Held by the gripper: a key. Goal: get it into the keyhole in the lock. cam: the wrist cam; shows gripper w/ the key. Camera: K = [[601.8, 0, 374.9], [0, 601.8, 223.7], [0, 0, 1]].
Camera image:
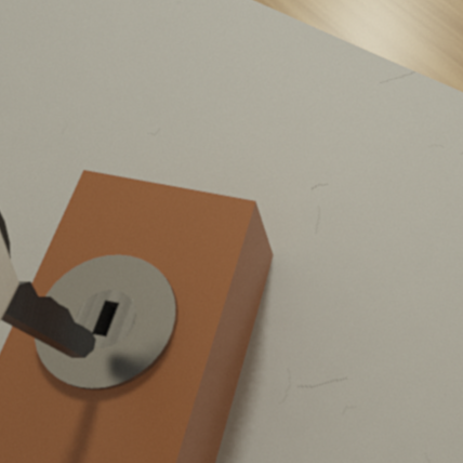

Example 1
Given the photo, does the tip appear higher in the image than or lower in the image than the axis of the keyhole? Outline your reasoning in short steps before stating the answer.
Tip at [88, 344], keyhole at [105, 318]
Gap along the axis ≈ 7.2 mm
Pushed straight in, it lands at [102, 352]
Its miss has a component of 35.0 px down in the image
Scale that way ≈ 4.59 px/mm
Offset = 35.0 / 4.59 = 7.6 mm
Answer: Lower
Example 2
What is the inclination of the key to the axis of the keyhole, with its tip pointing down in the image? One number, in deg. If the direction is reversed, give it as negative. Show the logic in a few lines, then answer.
Tip at [88, 344]
20 mm back along its center line: [38, 313]
If it were straight, that would be at [43, 316]
The difference has a component of 3.2 px up in the image
At about 5.7 px/mm, that's 3.2 / 5.7 = 0.6 mm
Its back end leans asin(0.6 / 20) = 2° that way, so its tip points down in the image
Answer: 2
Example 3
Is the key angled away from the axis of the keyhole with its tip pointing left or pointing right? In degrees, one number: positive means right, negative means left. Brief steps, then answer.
Tip at [88, 344]
20 mm back along its center line: [38, 313]
If it were straight, that would be at [43, 316]
The difference has a component of 5.5 px left
At about 5.8 px/mm, that's 5.5 / 5.8 = 0.9 mm
Its back end leans asin(0.9 / 20) = 3° that way, so its tip points right
Answer: 3
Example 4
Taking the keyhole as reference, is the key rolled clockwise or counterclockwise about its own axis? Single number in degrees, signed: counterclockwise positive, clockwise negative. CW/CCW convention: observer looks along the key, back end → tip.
12
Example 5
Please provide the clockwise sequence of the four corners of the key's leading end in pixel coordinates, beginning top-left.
[83, 339], [96, 339], [94, 349], [81, 349]
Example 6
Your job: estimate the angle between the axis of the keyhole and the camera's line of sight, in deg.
27°
